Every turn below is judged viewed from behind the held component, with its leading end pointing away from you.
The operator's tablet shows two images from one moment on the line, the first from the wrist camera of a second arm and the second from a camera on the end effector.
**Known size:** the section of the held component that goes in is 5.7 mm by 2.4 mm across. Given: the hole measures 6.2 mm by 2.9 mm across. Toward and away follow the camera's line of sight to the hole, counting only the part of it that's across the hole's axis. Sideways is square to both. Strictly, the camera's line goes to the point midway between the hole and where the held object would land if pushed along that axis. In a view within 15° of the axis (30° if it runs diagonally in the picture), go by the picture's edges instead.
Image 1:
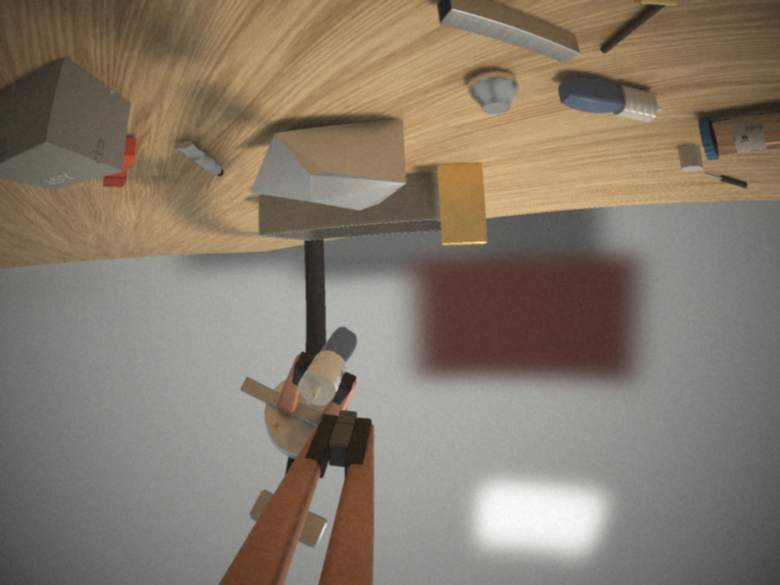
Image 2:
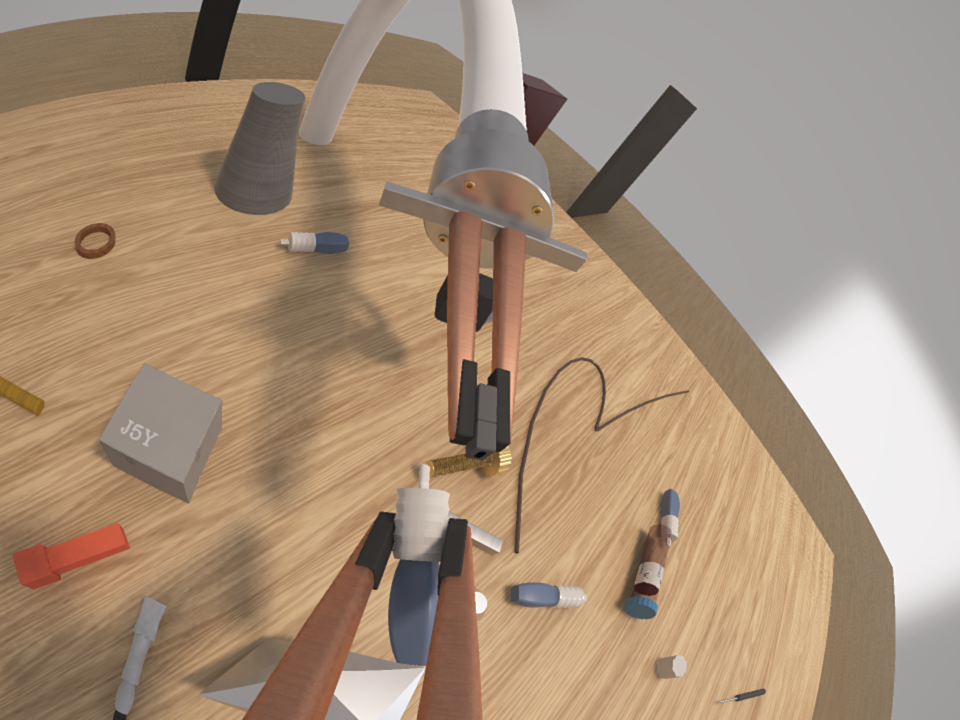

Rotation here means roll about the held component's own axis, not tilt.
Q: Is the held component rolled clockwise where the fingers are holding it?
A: no
